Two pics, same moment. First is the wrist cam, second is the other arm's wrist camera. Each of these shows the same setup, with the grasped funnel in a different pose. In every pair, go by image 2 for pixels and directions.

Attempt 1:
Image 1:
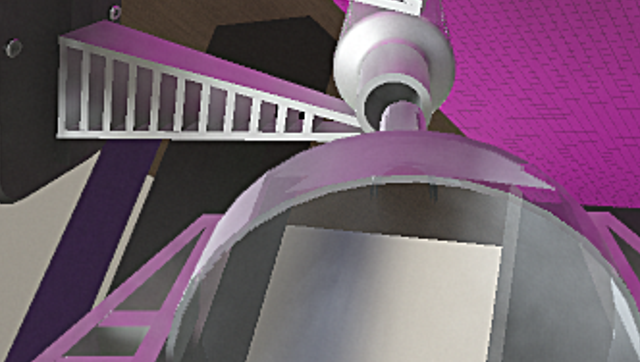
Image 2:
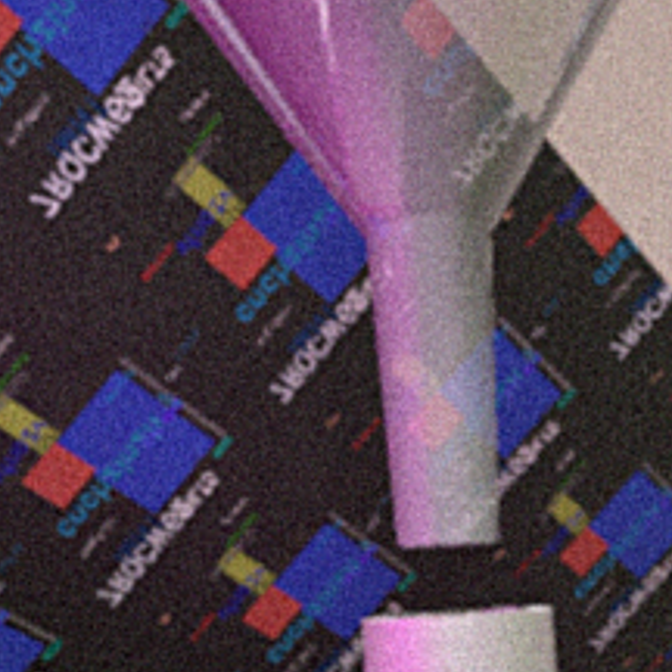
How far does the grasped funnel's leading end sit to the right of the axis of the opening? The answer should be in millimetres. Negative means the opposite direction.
0
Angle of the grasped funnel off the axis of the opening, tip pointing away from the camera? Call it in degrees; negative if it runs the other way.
0.0
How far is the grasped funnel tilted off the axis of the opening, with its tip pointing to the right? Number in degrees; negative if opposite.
0.0
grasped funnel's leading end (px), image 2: [449, 544]
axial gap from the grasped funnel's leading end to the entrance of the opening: 6 mm

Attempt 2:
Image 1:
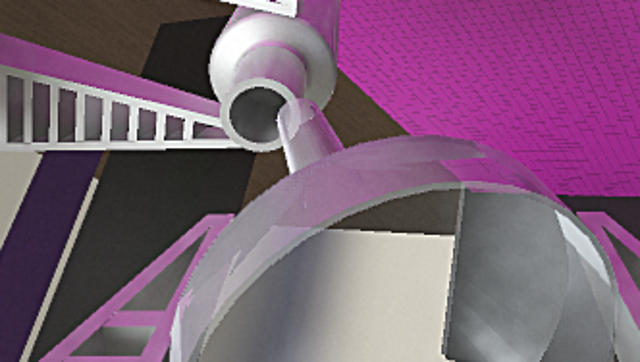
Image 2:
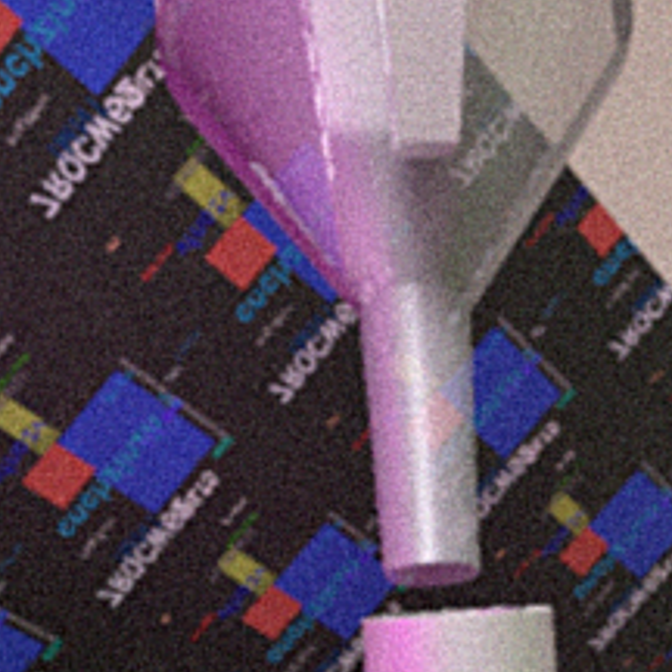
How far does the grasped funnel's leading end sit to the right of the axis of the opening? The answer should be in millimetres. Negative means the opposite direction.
-2
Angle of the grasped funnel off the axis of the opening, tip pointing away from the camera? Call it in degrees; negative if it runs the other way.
-14.8
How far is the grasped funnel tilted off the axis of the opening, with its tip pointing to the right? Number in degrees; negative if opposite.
+0.3
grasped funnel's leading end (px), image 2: [432, 574]
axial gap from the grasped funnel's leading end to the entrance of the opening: 4 mm
